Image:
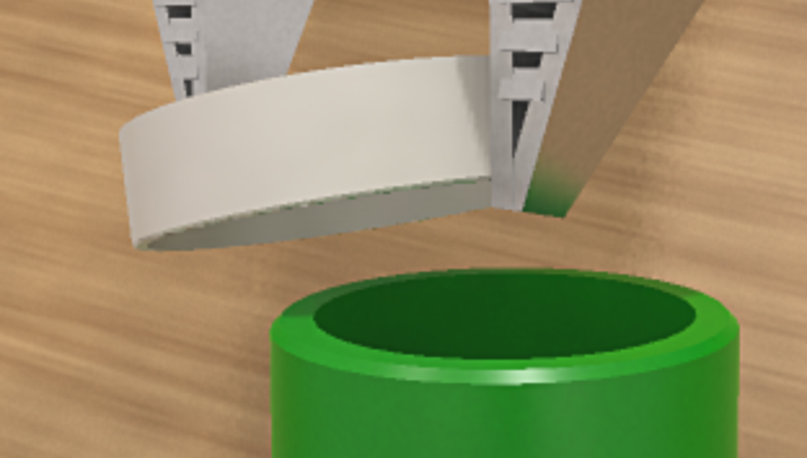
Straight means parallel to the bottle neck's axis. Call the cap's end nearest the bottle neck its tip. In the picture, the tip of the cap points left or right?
right
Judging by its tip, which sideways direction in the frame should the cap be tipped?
Left
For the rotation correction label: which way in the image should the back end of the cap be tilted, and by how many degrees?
Right, 8°
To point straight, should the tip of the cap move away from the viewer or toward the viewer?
away
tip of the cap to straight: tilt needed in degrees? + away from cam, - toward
+13°
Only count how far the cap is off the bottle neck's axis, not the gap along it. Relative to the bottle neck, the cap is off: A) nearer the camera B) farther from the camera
B
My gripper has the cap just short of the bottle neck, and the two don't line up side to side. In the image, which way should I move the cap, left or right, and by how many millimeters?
Right, 14.0 mm
